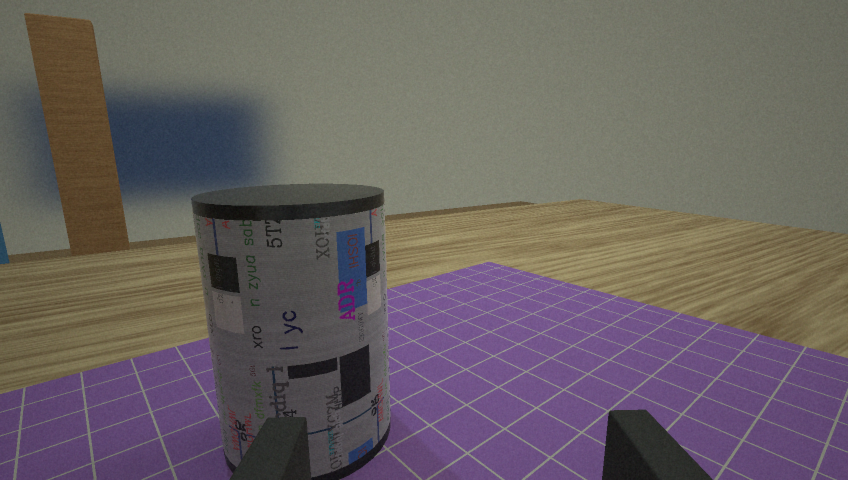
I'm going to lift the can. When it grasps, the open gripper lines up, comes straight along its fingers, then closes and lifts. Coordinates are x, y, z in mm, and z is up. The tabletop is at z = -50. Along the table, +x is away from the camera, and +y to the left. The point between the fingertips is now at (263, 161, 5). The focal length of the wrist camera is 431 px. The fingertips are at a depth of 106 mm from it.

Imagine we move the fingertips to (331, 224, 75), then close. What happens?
The fingers miss it, and close on air.

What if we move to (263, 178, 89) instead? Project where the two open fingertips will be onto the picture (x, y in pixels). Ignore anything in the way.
(195, 97) and (556, 95)

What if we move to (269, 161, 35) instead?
(308, 330) and (604, 325)

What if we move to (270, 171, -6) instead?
(280, 474) and (551, 468)

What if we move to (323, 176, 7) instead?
(309, 338) and (500, 334)
